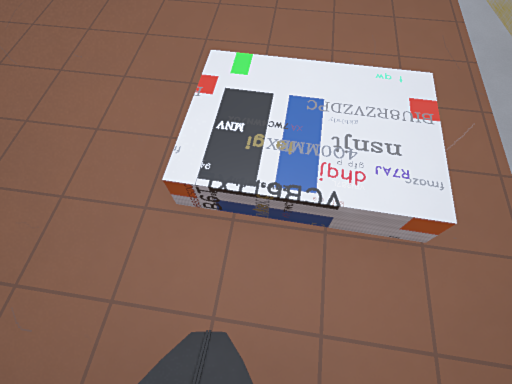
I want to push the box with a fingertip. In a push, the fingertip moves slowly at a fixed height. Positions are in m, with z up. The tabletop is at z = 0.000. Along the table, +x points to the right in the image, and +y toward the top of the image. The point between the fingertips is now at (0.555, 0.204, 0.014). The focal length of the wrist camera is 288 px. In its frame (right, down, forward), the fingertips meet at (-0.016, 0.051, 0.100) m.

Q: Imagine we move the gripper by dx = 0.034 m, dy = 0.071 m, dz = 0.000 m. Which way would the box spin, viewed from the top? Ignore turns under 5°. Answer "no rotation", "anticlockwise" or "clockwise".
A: no rotation
